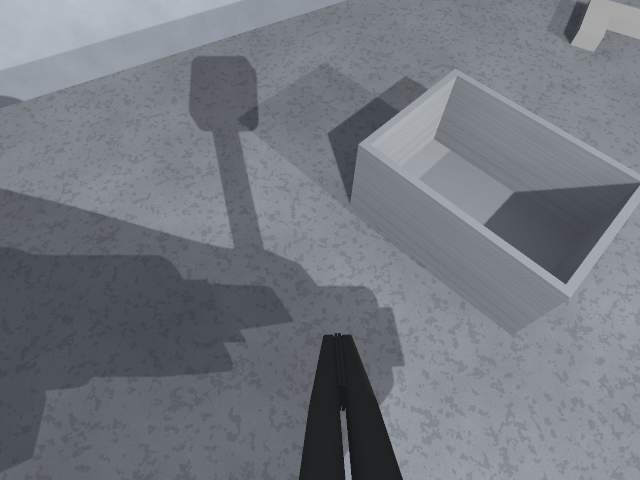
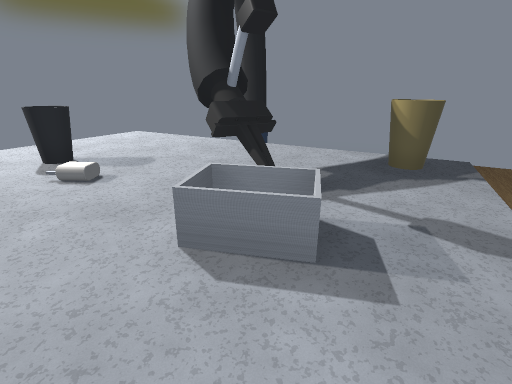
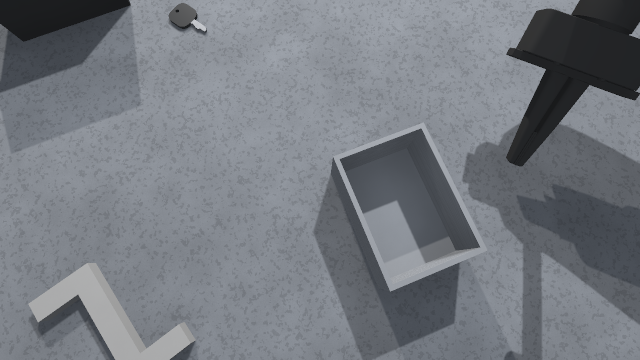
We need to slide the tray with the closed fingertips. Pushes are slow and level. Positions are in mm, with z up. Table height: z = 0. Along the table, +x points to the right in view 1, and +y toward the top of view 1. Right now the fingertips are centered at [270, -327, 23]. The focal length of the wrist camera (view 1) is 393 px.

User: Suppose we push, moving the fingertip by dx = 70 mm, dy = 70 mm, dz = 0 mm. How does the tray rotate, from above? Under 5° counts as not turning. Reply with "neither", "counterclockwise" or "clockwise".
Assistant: neither

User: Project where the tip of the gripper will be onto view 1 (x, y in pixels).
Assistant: [466, 212]

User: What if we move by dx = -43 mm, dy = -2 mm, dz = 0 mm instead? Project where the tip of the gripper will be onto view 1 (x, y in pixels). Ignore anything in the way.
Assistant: [238, 348]

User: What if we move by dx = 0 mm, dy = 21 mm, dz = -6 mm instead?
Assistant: [335, 303]

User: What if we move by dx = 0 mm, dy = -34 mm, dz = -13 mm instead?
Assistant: [337, 432]

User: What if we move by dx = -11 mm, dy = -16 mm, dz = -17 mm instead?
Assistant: [311, 390]
